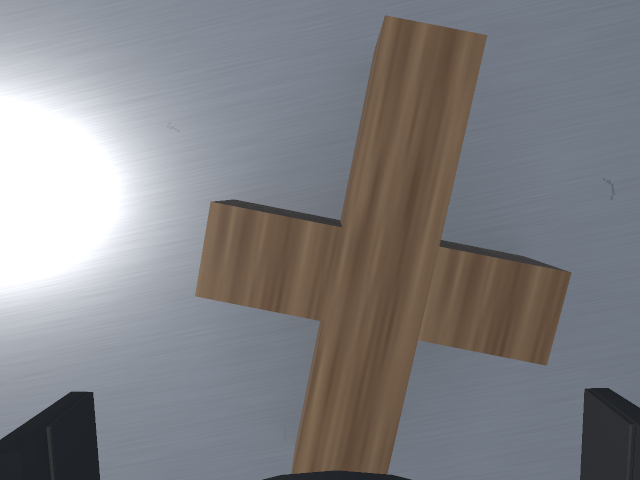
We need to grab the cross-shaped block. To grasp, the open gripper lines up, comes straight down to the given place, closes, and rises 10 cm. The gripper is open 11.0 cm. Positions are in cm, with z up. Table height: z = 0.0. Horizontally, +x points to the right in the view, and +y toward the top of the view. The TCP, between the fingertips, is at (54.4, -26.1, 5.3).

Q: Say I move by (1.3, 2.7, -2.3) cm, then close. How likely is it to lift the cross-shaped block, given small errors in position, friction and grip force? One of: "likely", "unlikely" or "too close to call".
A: too close to call
